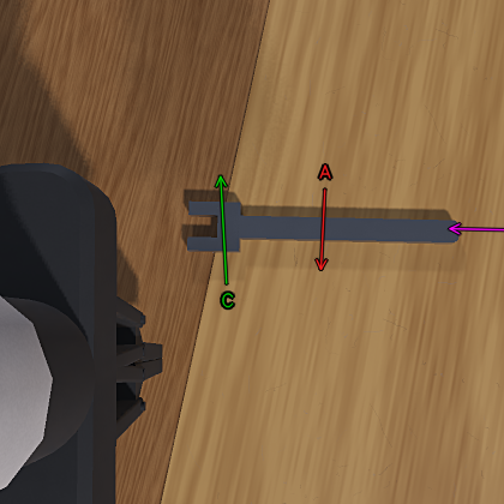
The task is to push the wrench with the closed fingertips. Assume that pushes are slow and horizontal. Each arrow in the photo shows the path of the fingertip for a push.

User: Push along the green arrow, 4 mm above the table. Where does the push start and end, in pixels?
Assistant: From (226, 283) to (220, 176)

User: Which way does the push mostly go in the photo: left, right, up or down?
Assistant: up

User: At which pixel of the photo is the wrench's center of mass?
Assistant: (310, 229)

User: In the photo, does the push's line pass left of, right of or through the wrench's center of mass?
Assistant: Left of it

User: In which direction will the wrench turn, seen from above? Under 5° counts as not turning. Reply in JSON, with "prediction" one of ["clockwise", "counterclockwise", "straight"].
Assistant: {"prediction": "clockwise"}
